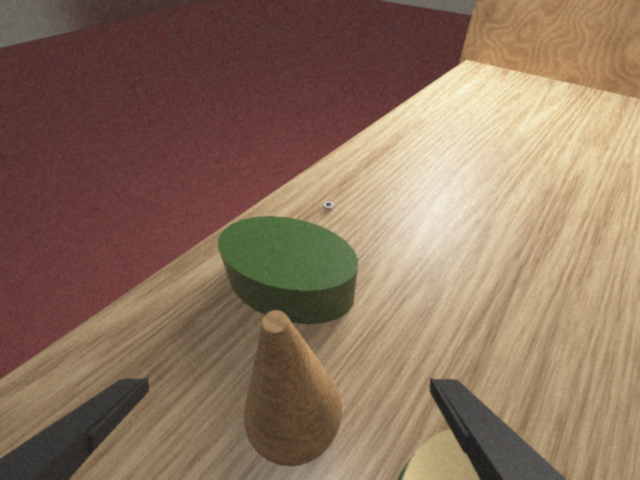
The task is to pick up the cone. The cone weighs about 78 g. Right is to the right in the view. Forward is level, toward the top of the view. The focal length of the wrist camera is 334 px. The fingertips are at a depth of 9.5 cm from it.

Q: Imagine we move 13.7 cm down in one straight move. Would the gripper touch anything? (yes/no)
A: yes

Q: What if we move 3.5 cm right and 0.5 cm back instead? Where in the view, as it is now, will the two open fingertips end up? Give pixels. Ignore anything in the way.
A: (268, 400) and (559, 401)

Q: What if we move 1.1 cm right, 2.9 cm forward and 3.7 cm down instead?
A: (233, 346) and (421, 346)
